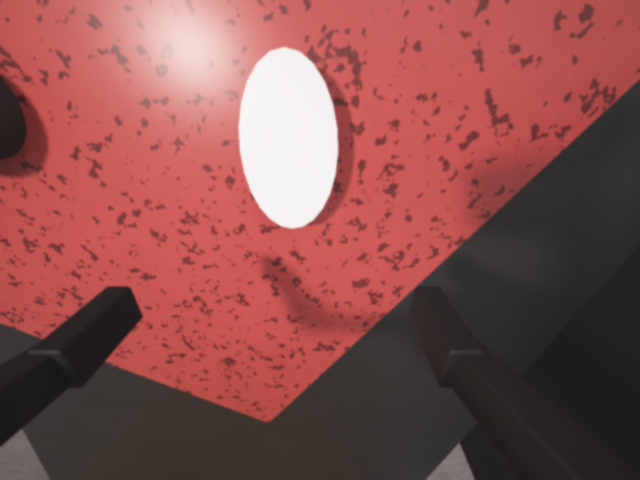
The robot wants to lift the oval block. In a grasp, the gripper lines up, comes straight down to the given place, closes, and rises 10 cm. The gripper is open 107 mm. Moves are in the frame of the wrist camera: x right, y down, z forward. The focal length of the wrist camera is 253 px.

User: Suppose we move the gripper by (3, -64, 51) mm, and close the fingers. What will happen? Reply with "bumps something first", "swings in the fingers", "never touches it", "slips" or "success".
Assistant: success
